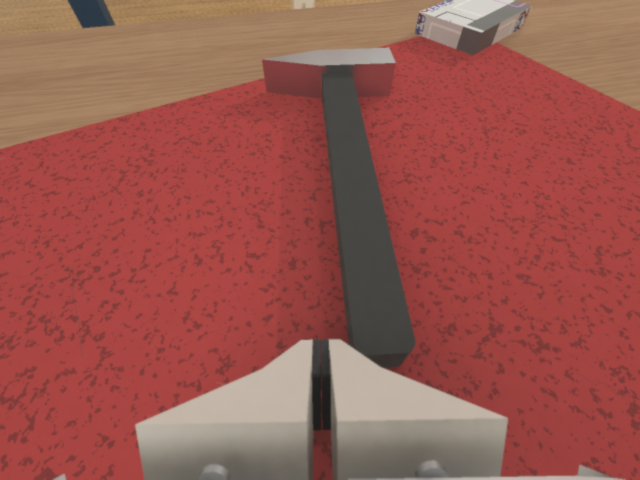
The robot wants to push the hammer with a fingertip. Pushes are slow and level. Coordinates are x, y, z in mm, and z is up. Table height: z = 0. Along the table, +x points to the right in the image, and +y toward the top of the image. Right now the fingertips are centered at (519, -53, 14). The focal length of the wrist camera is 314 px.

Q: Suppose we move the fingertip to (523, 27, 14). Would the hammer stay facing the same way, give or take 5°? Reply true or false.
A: true

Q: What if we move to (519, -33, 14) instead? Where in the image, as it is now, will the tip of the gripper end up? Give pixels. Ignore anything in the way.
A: (320, 308)

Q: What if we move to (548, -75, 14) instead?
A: (421, 442)
